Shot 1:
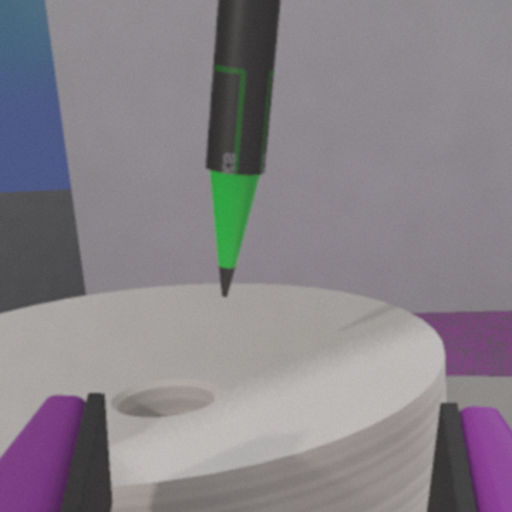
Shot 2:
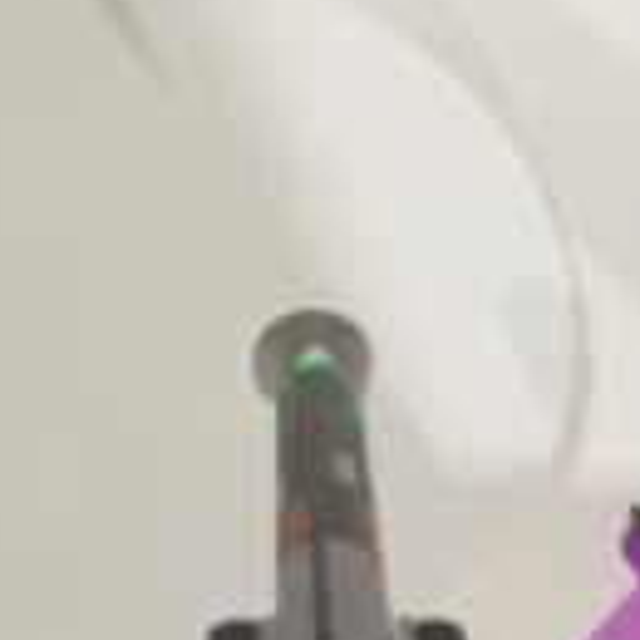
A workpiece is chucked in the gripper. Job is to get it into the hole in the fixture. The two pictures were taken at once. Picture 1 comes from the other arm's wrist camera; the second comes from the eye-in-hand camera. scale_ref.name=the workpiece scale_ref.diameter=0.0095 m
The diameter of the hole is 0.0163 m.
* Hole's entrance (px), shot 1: (165, 397)
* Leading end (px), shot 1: (224, 296)
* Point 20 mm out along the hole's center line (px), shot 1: (151, 280)
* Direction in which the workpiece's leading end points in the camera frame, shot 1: [-0.09, 0.93, 0.36]
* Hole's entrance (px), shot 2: (311, 366)
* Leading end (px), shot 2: (314, 344)
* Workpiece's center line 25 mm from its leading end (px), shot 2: (319, 418)
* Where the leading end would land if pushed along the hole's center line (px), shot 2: (316, 287)
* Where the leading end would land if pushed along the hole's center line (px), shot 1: (233, 385)
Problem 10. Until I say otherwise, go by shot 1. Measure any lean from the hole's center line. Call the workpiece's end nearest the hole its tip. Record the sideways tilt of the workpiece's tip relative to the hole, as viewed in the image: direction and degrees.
Left, 10°
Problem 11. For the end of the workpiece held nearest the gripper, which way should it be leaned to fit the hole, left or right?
left
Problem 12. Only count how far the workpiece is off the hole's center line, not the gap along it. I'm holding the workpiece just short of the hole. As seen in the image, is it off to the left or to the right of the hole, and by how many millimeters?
To the right, 11.4 mm
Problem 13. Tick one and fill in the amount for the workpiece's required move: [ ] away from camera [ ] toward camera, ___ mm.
Toward camera, 2.4 mm
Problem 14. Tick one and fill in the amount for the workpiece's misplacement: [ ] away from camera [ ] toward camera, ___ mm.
Away from camera, 2.4 mm
